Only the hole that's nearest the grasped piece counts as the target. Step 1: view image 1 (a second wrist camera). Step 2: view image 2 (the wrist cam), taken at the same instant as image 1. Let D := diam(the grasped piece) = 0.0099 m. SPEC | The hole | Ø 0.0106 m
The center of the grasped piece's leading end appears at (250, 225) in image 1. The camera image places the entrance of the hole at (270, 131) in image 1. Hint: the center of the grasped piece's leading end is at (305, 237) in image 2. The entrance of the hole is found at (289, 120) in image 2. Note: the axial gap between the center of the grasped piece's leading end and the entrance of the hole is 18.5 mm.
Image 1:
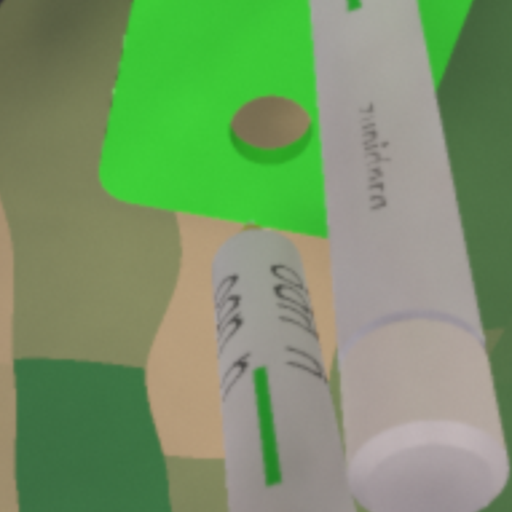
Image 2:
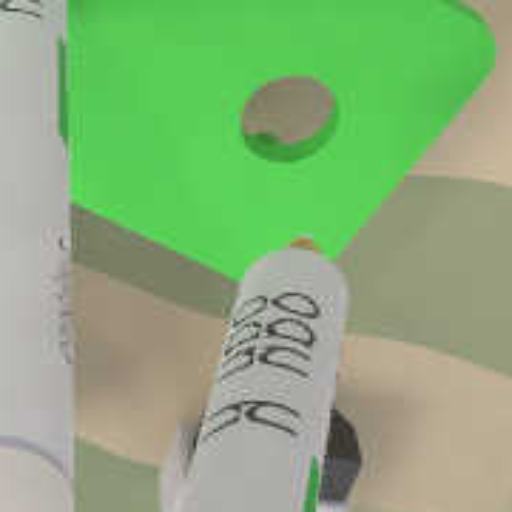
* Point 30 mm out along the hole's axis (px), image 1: (275, 286)
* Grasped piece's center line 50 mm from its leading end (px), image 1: (285, 465)
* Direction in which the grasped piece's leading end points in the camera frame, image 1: [0.00, -0.46, 0.89]
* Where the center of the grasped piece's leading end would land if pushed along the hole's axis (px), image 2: (284, 142)
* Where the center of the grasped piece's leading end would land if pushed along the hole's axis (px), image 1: (249, 134)

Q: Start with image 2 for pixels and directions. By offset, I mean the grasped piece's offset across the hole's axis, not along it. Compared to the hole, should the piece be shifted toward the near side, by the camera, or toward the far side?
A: Toward the near side, 2 mm.

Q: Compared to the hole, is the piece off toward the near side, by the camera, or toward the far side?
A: Toward the far side, 2 mm.

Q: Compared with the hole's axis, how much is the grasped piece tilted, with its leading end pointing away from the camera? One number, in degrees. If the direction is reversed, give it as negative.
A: 11

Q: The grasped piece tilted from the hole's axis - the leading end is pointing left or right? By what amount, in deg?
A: Right, 11°

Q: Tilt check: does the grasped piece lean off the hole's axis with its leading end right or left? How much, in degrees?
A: Right, 11°
